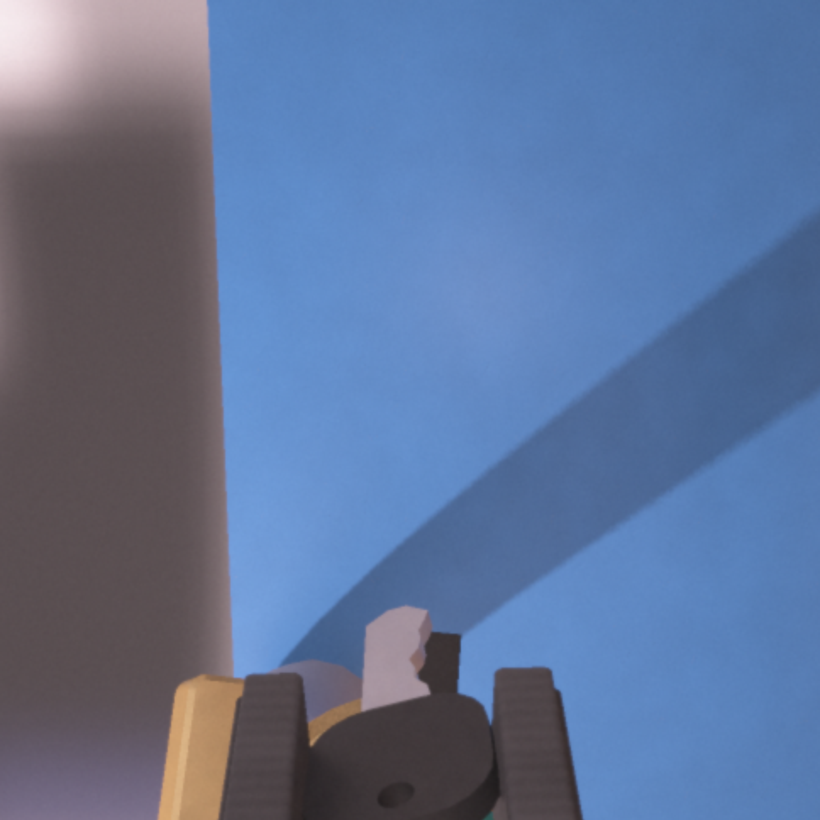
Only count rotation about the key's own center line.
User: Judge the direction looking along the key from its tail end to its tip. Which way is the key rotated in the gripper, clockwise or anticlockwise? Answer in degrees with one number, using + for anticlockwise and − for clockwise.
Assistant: 15
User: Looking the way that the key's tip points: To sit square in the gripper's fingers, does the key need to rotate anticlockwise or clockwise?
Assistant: clockwise
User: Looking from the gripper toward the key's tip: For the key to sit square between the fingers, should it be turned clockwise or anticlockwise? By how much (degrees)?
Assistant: clockwise, 15°
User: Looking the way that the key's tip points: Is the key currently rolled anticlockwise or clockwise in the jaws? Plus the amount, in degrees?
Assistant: anticlockwise, 15°
